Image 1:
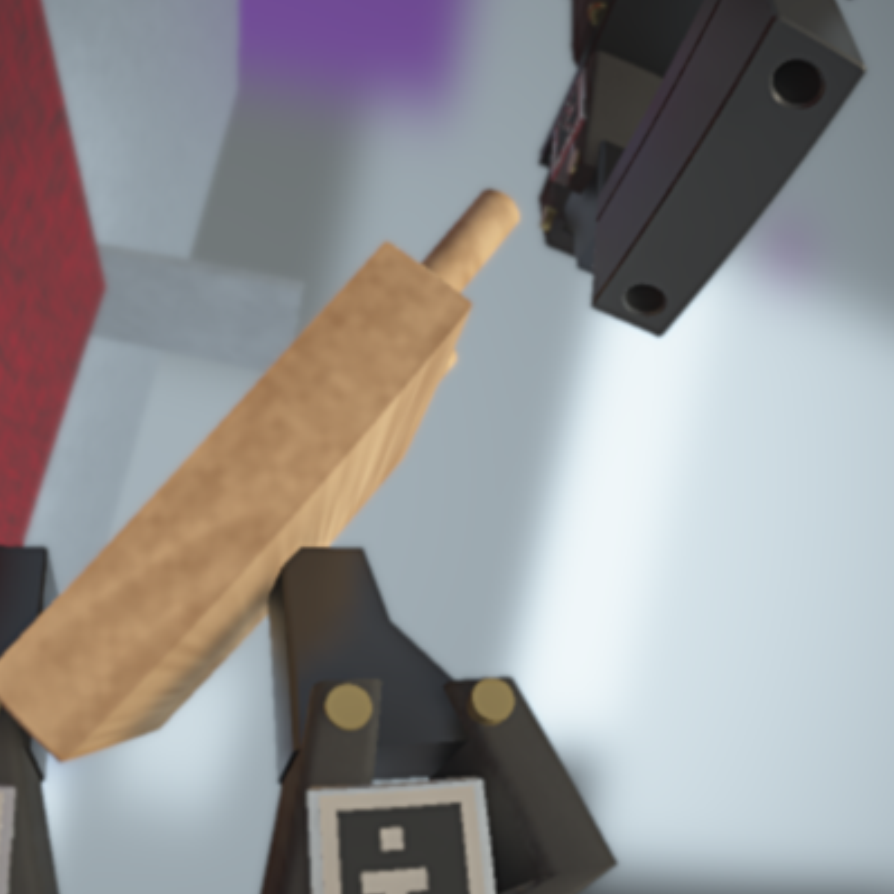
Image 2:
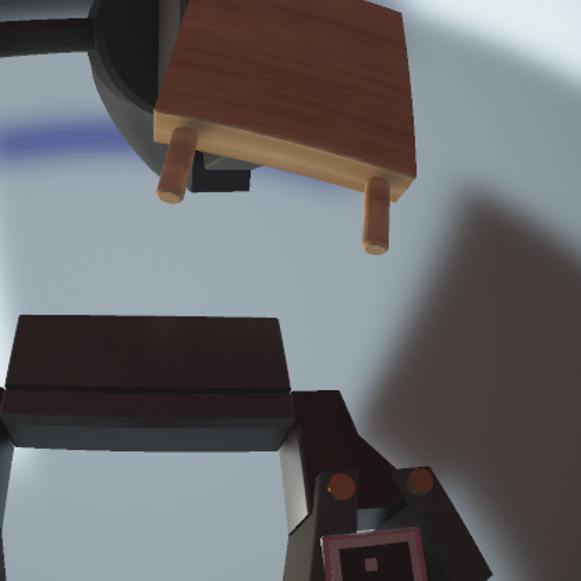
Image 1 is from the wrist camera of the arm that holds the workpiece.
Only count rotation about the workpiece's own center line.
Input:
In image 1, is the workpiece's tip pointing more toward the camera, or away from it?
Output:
Away
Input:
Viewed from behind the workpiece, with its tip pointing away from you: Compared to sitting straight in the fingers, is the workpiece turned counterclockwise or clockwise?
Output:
Counterclockwise
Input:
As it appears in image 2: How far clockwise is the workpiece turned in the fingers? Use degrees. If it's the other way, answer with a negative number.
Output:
+12
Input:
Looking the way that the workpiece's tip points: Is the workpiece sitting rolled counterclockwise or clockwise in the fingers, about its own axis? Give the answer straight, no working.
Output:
Counterclockwise
